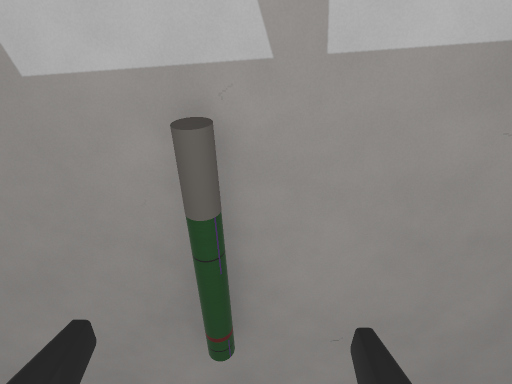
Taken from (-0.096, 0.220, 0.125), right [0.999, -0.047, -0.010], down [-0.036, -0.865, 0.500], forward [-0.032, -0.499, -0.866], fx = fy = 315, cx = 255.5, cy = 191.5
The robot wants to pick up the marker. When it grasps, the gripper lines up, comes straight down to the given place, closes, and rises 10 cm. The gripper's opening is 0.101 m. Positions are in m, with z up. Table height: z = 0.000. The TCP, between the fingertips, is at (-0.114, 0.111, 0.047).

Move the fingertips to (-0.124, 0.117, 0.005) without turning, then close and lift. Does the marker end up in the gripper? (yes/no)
yes

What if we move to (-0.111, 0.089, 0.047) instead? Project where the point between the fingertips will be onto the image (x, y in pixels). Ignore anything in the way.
(235, 367)

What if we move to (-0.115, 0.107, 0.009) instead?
(229, 271)
